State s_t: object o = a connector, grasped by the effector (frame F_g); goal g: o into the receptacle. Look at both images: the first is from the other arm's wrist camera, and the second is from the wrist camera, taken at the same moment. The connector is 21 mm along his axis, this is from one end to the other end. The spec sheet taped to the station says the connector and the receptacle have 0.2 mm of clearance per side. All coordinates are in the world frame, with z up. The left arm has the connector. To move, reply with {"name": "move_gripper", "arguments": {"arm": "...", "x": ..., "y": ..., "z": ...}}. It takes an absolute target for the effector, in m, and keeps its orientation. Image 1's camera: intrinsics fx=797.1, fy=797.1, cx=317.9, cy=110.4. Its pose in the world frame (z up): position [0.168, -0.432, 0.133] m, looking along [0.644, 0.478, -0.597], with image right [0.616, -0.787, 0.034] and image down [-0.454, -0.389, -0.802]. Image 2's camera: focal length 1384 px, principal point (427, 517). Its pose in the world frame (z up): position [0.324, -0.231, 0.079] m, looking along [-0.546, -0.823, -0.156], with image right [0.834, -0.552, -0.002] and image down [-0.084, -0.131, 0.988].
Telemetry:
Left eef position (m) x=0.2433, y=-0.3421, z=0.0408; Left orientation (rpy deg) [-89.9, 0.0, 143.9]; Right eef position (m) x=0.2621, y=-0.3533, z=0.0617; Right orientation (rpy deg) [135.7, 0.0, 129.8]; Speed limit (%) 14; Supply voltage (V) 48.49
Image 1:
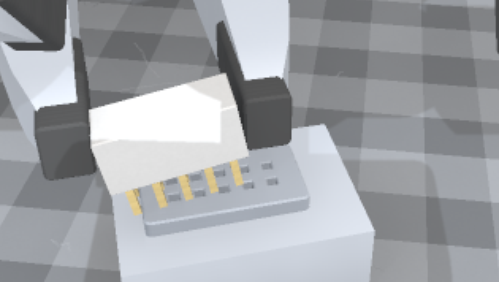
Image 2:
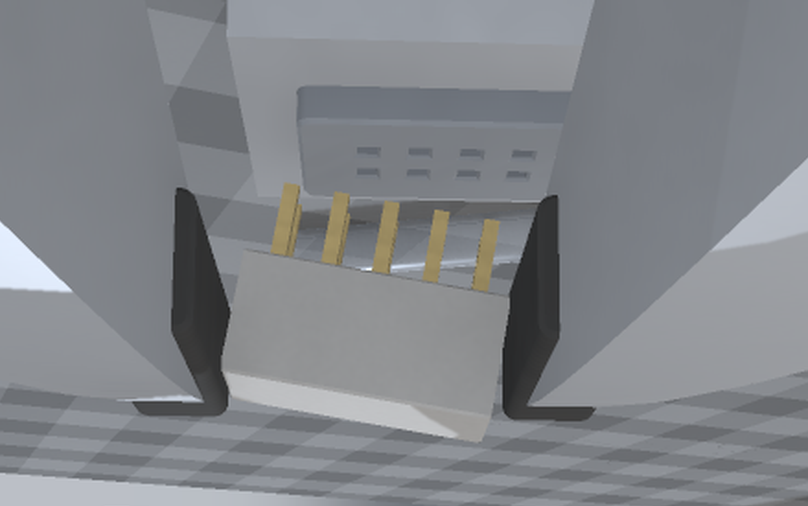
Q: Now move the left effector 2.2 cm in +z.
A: {"name": "move_gripper", "arguments": {"arm": "left", "x": 0.2433, "y": -0.3421, "z": 0.0628}}
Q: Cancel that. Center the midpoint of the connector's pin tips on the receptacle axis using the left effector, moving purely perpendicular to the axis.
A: {"name": "move_gripper", "arguments": {"arm": "left", "x": 0.2522, "y": -0.3429, "z": 0.0408}}
